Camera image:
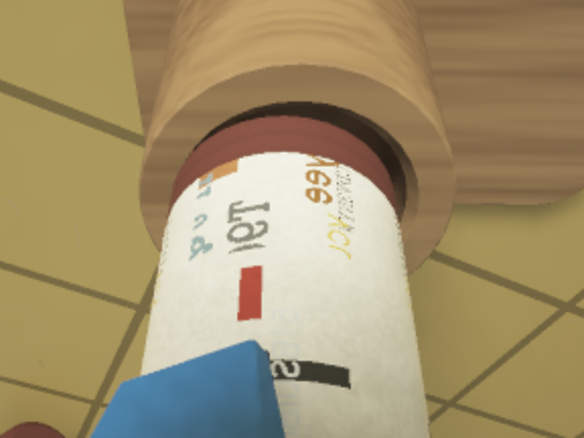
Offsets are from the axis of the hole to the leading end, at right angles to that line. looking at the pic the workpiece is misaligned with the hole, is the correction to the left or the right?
to the right
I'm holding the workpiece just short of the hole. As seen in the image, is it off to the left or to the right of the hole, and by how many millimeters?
To the left, 2 mm
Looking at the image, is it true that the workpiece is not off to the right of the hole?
Yes
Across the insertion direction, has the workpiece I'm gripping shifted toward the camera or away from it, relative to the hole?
It has shifted toward the camera.
